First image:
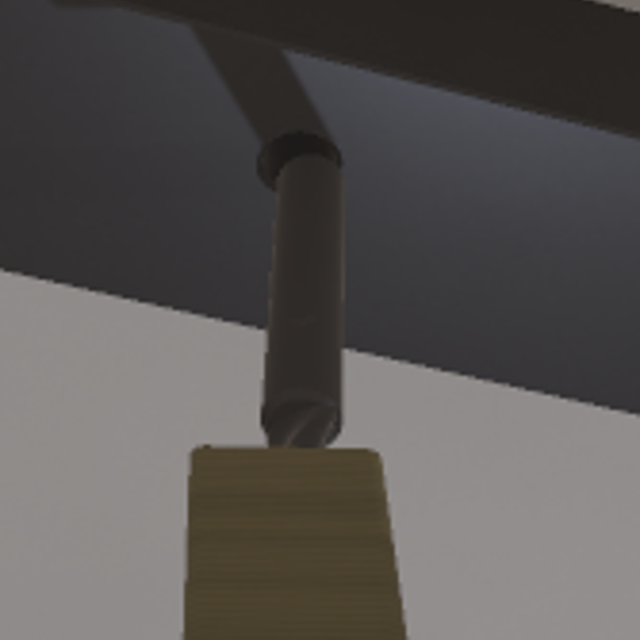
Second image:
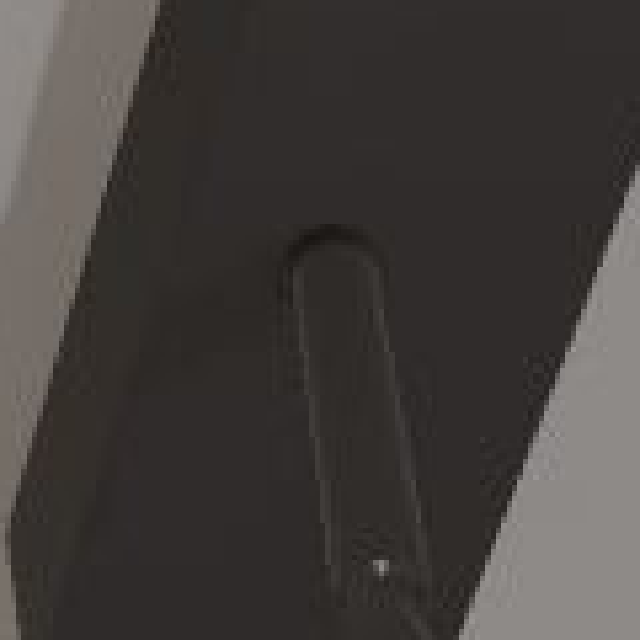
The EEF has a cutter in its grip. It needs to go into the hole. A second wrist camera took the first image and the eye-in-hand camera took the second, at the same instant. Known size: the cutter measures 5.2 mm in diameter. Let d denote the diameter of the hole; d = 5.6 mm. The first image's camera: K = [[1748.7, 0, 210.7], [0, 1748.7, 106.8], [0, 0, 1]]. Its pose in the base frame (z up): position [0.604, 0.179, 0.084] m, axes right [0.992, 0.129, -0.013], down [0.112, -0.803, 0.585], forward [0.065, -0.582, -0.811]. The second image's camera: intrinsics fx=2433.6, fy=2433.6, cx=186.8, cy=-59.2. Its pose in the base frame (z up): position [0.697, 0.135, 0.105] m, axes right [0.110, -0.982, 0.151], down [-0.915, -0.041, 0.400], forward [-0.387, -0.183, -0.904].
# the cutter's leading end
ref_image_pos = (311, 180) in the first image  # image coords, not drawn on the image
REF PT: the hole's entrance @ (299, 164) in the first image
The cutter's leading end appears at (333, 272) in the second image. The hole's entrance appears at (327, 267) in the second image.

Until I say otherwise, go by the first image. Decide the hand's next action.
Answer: Swing the cutter's rear end 3° to the right and 7° further from the camera, pivoting on its leading end. Move the cutter 1 mm to the left. Then slide it straight in.
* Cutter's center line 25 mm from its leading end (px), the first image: (303, 382)
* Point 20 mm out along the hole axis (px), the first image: (307, 342)
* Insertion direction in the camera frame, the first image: [0.01, -0.59, 0.81]
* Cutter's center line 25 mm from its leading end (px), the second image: (375, 546)
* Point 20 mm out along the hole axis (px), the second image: (400, 455)
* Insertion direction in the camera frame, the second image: [-0.15, -0.40, 0.90]
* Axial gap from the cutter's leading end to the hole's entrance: 2 mm
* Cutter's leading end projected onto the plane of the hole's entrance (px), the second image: (327, 255)
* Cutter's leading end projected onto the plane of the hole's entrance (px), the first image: (310, 164)
